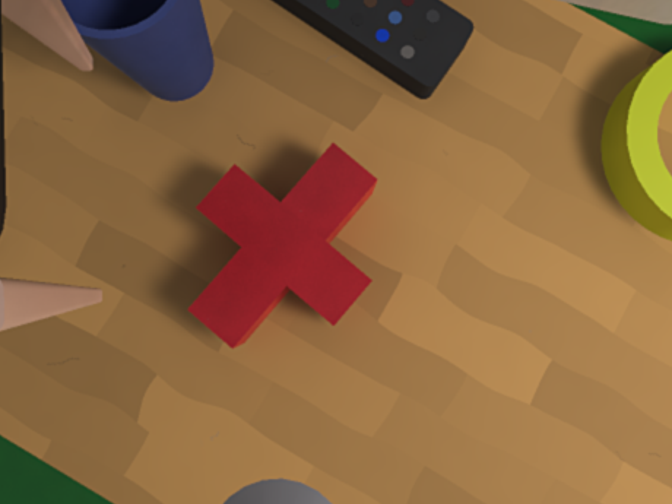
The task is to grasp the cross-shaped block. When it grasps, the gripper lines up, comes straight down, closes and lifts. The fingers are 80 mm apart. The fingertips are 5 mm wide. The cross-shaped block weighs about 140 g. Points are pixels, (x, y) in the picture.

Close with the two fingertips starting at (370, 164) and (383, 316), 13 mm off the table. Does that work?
No
